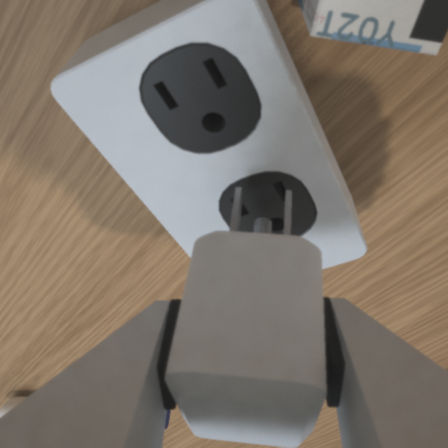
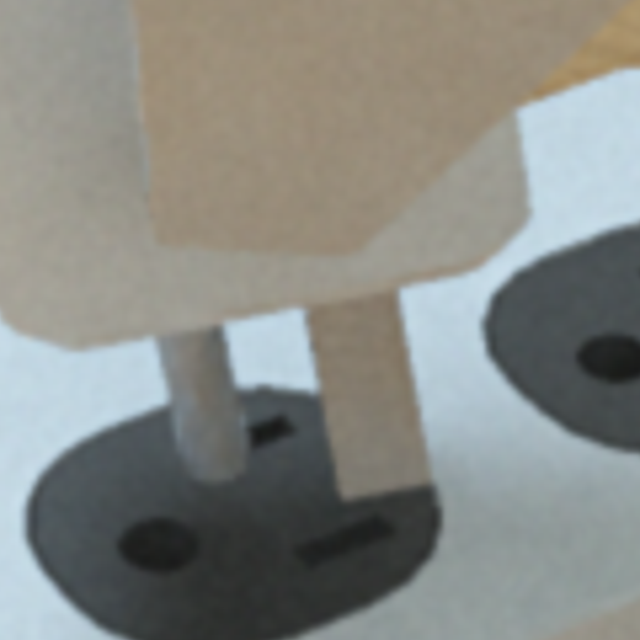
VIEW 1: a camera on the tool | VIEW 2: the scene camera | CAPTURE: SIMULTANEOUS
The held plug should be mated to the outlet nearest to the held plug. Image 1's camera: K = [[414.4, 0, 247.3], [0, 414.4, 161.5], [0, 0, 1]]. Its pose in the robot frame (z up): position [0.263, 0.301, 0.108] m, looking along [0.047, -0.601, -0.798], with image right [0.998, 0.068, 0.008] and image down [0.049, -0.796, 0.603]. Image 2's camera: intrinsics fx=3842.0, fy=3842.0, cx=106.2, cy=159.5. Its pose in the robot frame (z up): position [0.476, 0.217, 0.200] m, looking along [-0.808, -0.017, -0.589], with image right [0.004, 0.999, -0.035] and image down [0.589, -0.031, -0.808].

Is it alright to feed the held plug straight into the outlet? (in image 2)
Not yet. Tilt the held plug's rear end 9° right and 5° to the near side, pivoting on its tip. Turn it 25° counterclockwise, as seen from its rear end. Shift the held plug 0.0049 m left and 0.0021 m to the near side. Then guide it straight in.
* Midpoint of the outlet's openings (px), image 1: [268, 211]
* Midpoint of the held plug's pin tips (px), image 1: [263, 208]
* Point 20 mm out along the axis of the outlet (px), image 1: [272, 268]
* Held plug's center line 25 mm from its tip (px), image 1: [255, 295]
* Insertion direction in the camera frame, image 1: [-0.01, -0.60, 0.80]
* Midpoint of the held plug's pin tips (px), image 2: [301, 450]
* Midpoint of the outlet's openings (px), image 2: [232, 515]
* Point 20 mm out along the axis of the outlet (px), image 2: [227, 288]
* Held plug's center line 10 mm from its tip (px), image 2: [278, 332]
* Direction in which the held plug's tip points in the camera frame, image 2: [0.19, 0.84, 0.50]
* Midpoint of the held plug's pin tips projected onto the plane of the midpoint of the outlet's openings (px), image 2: [302, 494]
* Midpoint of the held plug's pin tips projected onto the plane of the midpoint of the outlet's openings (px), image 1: [262, 198]

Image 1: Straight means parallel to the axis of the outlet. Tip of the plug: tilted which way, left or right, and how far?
6° to the right

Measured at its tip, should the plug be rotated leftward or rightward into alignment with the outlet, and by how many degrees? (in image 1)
Leftward, 6°

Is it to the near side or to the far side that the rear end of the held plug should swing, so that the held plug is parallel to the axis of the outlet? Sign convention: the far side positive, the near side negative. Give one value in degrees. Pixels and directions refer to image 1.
-8
